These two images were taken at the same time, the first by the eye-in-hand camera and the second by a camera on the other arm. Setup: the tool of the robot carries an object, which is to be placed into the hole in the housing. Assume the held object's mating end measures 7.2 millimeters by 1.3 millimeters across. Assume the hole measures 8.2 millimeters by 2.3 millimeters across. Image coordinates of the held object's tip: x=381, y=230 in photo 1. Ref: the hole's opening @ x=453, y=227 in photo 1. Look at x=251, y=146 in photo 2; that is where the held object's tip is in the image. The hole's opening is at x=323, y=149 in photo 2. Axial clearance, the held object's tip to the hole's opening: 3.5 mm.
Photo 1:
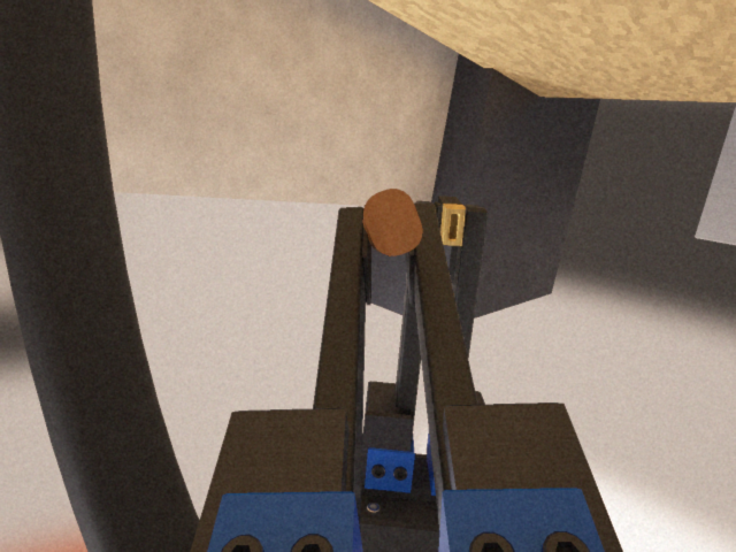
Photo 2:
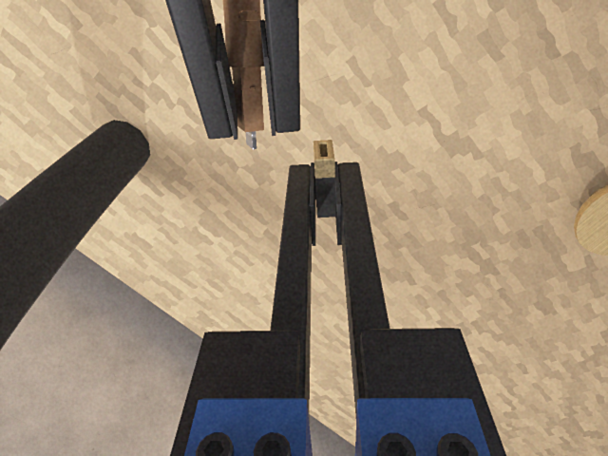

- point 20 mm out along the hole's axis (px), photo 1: x=462, y=242
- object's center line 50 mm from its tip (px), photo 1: x=392, y=222
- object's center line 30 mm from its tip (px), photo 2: x=244, y=41
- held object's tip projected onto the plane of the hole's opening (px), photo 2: x=253, y=156
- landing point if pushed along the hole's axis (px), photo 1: x=382, y=228

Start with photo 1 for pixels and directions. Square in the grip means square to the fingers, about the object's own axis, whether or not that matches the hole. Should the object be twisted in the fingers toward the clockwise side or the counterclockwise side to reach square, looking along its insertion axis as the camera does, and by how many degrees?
the clockwise side, 18.4 degrees

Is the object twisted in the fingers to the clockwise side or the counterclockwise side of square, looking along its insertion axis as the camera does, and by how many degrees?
the counterclockwise side, 18.4 degrees

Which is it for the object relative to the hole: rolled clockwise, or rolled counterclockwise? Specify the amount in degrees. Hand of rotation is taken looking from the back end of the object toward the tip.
counterclockwise, 23.5°

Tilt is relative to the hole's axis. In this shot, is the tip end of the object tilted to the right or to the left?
It's tilted to the left.

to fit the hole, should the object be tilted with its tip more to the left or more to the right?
right

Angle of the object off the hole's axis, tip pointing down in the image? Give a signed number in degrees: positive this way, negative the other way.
14.7

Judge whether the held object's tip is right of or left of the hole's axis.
left

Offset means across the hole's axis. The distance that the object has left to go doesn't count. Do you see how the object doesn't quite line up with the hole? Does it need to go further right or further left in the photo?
It needs to go further right.

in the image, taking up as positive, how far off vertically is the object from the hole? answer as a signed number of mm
-1 mm
